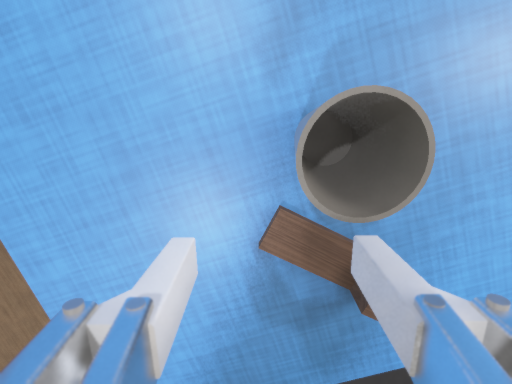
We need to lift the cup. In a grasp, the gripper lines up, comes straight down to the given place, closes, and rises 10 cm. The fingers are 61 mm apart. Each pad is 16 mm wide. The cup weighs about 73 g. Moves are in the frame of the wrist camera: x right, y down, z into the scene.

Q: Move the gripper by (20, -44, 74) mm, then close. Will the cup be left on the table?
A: No.
